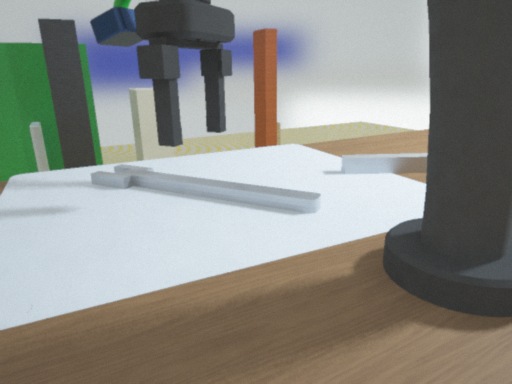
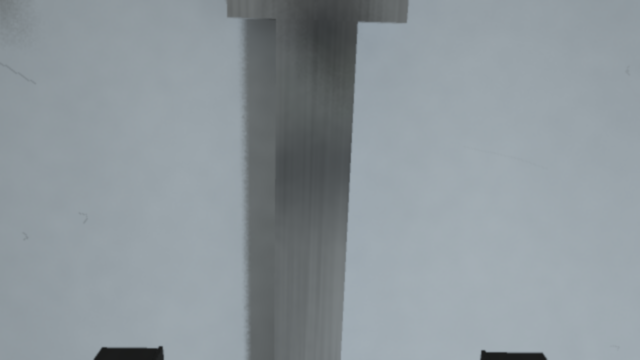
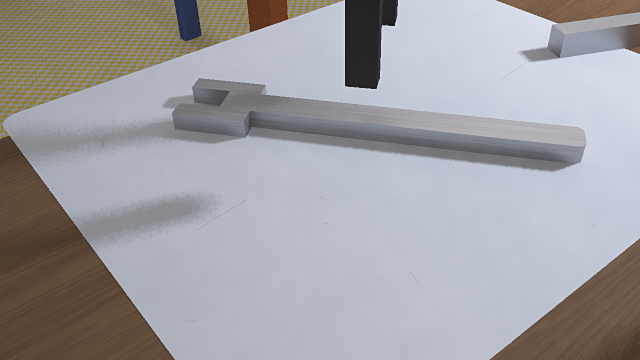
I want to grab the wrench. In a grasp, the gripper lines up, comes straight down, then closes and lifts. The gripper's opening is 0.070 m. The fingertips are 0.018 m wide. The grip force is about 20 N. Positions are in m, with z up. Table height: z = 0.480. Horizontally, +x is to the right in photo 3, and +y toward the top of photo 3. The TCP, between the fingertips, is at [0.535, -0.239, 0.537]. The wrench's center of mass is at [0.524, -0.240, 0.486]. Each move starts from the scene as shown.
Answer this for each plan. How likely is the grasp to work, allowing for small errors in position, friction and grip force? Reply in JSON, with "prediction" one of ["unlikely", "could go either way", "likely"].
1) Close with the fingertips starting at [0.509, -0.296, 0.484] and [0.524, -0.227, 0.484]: {"prediction": "could go either way"}
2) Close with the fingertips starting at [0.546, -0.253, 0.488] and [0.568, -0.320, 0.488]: {"prediction": "unlikely"}
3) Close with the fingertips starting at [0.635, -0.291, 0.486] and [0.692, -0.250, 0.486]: {"prediction": "unlikely"}
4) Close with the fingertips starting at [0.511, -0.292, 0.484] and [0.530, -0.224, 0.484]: {"prediction": "likely"}
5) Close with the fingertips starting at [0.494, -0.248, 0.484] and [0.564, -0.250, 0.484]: {"prediction": "unlikely"}
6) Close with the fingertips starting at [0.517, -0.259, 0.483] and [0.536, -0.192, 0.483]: {"prediction": "likely"}
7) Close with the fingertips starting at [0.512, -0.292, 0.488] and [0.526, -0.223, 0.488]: {"prediction": "likely"}
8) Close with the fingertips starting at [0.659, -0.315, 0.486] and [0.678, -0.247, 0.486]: {"prediction": "unlikely"}
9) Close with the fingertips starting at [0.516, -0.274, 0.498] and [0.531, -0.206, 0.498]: {"prediction": "unlikely"}
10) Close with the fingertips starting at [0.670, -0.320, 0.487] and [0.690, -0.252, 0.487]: {"prediction": "unlikely"}
